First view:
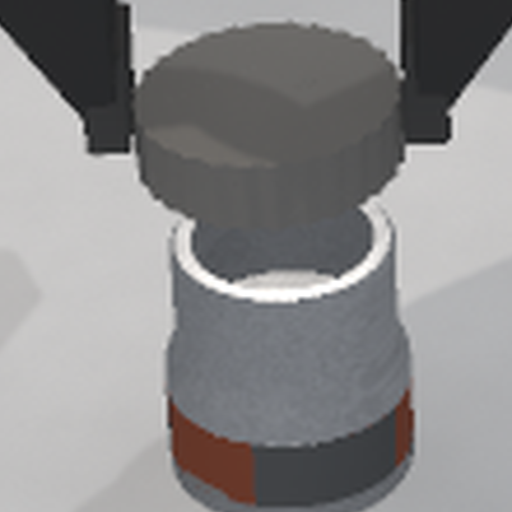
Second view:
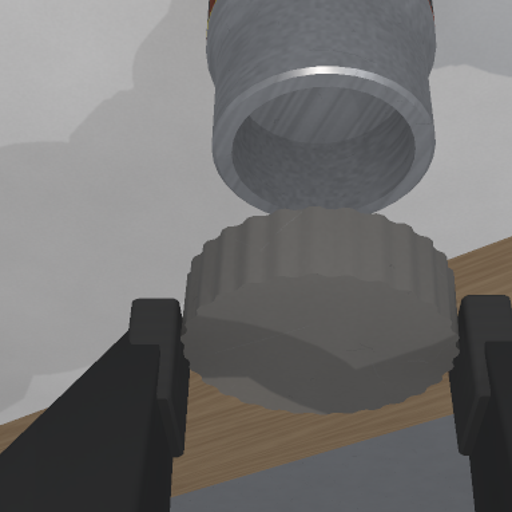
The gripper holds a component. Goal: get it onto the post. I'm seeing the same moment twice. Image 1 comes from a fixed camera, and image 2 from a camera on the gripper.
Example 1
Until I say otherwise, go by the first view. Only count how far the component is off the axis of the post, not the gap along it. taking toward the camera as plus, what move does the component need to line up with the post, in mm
-8 mm

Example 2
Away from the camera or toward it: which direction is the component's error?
Toward the camera.

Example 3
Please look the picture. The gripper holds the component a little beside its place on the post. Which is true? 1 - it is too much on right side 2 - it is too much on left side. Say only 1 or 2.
2

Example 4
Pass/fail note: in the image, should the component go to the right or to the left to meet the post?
To the right

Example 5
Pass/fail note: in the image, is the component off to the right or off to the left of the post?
Off to the left

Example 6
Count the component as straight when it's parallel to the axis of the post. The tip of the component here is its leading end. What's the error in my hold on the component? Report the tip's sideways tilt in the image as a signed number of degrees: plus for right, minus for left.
2°
